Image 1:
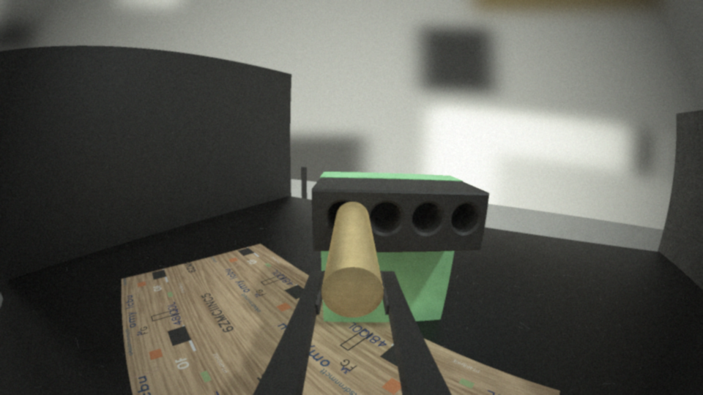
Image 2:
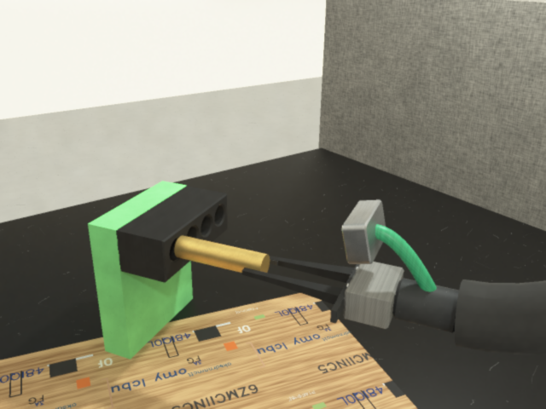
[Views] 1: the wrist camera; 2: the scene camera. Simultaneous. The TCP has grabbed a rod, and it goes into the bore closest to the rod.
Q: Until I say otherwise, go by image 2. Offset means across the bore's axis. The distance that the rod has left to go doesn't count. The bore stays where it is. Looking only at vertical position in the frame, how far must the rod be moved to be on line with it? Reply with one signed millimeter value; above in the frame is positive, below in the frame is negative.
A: -4.5 mm
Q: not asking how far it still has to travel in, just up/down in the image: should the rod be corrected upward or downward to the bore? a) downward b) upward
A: a
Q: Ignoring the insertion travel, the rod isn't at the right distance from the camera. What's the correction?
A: Bring it closer to the camera.
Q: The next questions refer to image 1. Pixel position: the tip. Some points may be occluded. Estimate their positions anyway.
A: (352, 217)
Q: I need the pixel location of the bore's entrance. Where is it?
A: (342, 217)
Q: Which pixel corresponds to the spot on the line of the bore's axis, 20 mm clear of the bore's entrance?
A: (341, 226)
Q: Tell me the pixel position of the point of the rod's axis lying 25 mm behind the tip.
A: (352, 228)
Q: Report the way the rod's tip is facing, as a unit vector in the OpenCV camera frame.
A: [0.00, -0.22, 0.97]
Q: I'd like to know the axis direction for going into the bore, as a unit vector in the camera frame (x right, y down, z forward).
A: [0.00, -0.22, 0.97]
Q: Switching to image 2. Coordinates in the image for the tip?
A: (180, 246)
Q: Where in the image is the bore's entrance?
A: (176, 249)
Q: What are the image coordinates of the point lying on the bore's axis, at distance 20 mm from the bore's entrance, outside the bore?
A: (192, 253)
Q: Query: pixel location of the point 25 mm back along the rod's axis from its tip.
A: (199, 250)
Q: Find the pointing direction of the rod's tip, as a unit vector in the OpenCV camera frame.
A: [-0.92, -0.17, 0.35]
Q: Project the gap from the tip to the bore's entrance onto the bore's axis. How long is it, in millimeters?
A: 0.1 mm
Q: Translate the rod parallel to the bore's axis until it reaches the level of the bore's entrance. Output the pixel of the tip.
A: (180, 246)
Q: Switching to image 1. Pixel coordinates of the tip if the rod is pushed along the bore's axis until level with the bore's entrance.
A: (352, 217)
